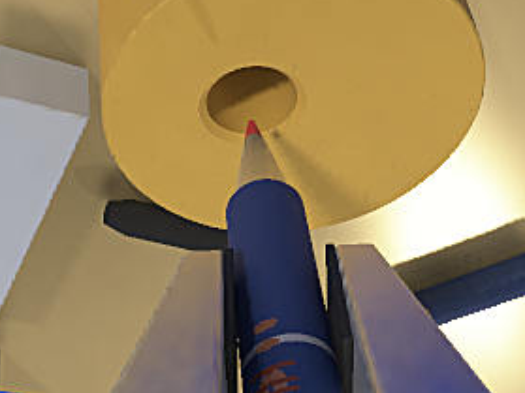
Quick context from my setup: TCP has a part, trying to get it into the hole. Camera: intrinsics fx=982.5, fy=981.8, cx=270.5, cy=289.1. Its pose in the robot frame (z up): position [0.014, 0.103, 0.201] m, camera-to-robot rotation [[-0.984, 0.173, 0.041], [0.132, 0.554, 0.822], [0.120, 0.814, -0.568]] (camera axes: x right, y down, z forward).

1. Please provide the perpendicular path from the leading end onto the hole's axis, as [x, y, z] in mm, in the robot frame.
[-0.7, 3.3, 0.0]
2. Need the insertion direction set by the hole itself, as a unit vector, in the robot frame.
[0.00, 0.00, -1.00]
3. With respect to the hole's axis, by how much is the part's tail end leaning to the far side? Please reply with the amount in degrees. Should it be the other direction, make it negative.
-17
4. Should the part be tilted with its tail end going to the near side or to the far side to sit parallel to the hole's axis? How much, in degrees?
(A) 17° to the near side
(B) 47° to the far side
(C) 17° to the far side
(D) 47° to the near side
C
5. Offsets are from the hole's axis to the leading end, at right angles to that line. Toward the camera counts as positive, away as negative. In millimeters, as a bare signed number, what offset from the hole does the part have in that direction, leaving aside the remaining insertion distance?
3.3
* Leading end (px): (251, 122)
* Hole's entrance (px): (252, 106)
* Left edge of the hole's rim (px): (207, 113)
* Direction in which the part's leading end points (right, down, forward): [-0.09, -0.61, 0.79]
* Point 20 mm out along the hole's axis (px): (263, 174)
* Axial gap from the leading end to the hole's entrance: 8.0 mm
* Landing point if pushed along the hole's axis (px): (247, 96)
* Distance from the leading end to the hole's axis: 3.4 mm
